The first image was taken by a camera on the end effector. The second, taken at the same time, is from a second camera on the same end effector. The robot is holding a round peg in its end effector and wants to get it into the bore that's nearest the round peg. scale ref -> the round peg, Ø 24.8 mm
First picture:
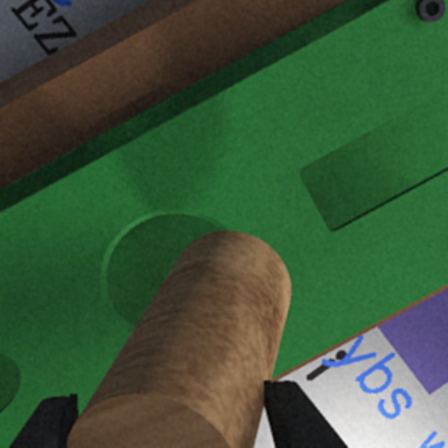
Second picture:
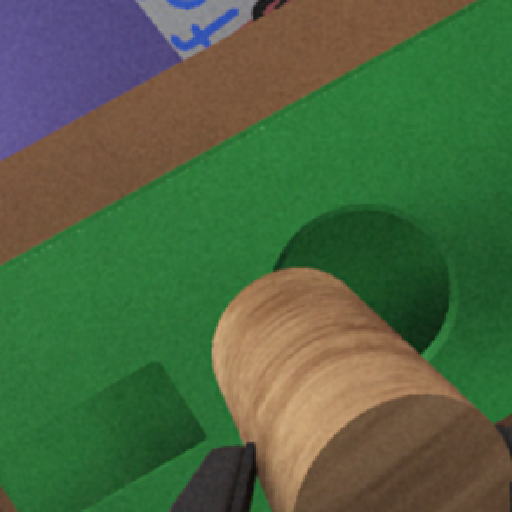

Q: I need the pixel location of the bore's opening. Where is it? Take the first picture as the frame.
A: (174, 278)

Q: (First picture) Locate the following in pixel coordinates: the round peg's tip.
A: (231, 286)

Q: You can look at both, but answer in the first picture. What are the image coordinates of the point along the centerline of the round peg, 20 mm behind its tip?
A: (209, 337)

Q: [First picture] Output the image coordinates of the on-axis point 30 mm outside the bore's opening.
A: (178, 351)

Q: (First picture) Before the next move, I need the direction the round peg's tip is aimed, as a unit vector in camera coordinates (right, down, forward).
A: [0.18, -0.25, 0.95]

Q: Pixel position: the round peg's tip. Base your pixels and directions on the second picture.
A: (292, 344)

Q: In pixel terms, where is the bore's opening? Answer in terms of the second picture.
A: (364, 296)

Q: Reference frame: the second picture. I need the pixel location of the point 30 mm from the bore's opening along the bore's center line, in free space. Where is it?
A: (365, 362)

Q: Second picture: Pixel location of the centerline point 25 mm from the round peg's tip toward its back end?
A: (333, 403)

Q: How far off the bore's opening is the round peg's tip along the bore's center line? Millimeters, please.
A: 12.1 mm

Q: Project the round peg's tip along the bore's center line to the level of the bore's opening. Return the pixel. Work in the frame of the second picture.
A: (297, 319)

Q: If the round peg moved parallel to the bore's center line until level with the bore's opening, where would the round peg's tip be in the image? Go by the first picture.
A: (226, 261)

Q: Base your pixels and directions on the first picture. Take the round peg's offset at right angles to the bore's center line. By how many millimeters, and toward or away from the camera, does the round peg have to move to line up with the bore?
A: 2.2 mm away from the camera.

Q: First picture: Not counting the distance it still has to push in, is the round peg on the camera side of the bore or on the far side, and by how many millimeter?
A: On the camera side, 2.2 mm.

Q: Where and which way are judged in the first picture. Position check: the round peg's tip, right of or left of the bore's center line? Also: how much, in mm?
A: 11.8 mm right

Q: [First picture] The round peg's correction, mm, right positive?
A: -11.8 mm

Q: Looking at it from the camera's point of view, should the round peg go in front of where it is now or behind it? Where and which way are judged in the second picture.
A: front
